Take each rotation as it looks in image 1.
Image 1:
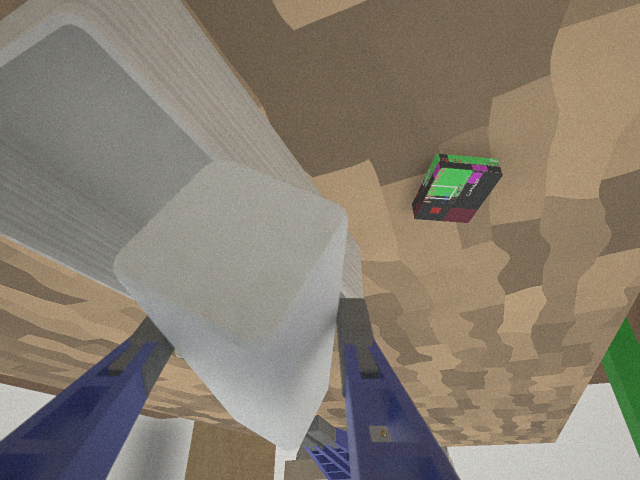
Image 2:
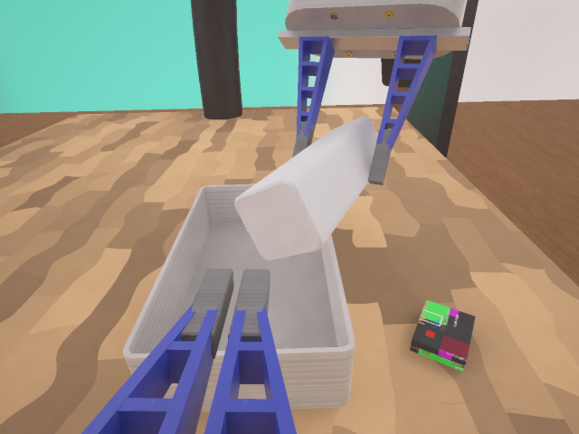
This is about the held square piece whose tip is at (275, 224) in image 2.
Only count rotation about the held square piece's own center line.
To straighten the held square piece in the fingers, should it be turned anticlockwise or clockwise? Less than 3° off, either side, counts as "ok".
Anticlockwise

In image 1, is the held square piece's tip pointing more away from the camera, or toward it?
Away
